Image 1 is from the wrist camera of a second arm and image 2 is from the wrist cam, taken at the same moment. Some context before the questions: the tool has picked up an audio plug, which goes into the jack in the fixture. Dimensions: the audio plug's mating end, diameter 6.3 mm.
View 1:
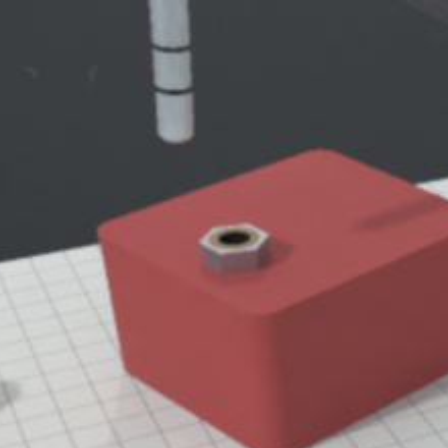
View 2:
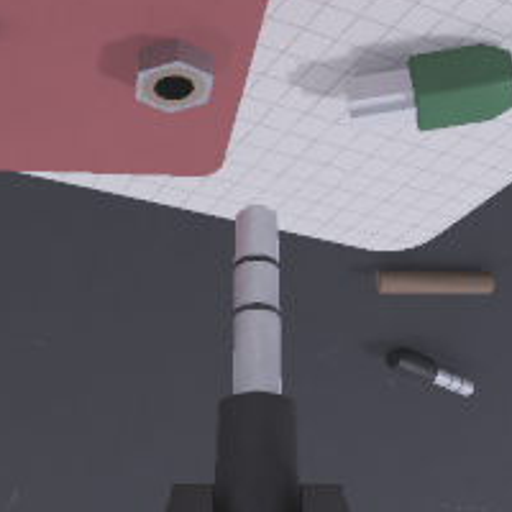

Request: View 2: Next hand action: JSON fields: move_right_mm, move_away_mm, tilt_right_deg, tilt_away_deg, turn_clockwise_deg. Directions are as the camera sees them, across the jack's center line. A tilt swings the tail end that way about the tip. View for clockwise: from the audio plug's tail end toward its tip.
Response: {"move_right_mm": -11.7, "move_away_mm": 0.3, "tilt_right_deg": 4, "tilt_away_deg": 2, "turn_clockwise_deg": 0}
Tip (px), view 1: [176, 138]
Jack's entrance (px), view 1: [234, 238]
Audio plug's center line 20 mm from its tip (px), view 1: [170, 27]
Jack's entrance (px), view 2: [174, 87]
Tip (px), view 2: [256, 212]
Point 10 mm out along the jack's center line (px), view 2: [175, 137]
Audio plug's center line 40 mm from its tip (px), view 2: [257, 485]
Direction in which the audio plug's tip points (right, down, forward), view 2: [0.00, -0.79, 0.61]
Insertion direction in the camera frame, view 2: [-0.08, -0.81, 0.58]
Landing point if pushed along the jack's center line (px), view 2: [245, 82]
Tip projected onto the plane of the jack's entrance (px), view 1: [194, 260]
